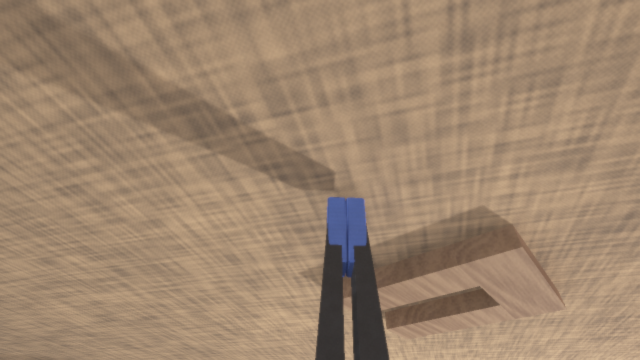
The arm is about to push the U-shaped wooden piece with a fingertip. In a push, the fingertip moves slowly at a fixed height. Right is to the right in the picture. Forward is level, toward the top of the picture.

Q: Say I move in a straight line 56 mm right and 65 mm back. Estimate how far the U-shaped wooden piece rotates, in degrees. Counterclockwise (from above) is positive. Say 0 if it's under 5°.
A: 0

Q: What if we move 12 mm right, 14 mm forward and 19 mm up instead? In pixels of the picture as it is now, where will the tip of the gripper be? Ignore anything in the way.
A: [382, 228]
